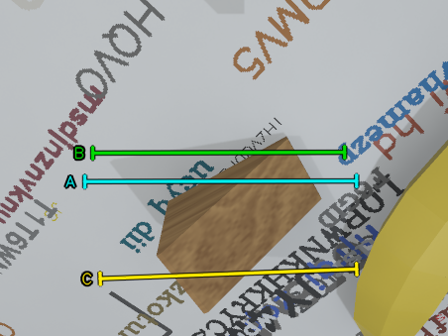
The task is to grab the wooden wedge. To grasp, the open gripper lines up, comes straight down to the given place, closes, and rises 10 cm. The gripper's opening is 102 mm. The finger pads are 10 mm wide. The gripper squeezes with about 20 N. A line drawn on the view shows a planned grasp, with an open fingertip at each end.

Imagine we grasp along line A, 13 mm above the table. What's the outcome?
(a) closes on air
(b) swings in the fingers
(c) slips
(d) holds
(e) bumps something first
c
